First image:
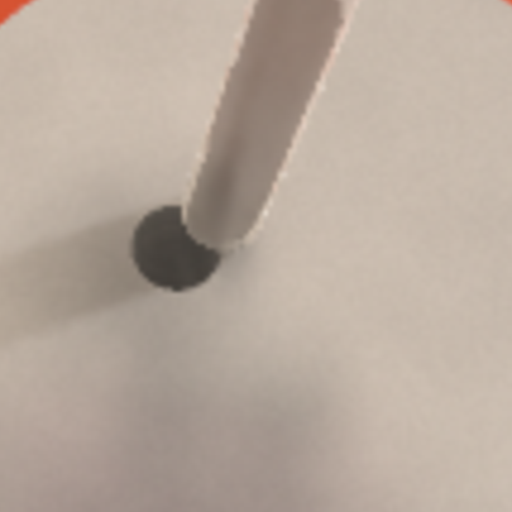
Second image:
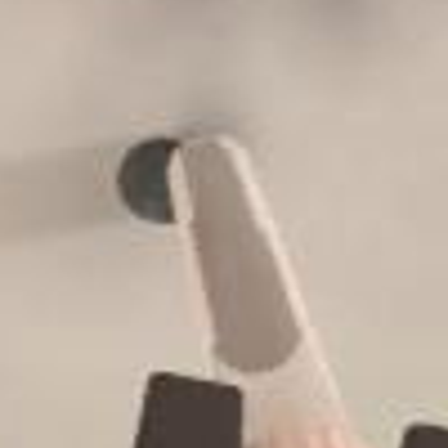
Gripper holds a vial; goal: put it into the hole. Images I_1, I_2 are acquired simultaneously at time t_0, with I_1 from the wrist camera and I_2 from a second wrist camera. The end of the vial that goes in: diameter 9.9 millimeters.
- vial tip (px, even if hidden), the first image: (220, 215)
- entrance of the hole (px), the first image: (176, 247)
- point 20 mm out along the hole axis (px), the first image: (184, 180)
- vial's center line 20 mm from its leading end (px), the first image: (250, 138)
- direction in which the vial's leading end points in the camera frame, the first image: [-0.09, 0.58, 0.81]
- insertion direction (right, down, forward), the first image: [0.01, 0.54, 0.84]
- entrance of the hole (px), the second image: (163, 181)
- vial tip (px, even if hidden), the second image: (209, 171)
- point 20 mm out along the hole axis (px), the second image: (154, 244)
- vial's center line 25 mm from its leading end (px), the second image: (230, 245)
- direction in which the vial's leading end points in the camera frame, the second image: [-0.14, -0.39, 0.91]
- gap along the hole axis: 2.6 mm
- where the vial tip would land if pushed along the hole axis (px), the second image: (210, 164)
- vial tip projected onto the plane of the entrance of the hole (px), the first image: (219, 224)
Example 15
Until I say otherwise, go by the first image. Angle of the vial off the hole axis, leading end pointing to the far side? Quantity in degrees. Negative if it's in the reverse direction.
-3.7
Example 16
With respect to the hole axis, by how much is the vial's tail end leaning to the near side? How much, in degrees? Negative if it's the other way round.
-3.7
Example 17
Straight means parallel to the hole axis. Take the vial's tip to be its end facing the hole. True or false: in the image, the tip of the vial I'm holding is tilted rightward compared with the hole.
False
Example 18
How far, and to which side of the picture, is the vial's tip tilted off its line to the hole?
5.3° to the left
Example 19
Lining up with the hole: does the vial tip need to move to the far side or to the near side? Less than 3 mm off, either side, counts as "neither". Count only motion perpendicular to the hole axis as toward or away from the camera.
near side
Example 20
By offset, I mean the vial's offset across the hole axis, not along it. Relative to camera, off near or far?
Far
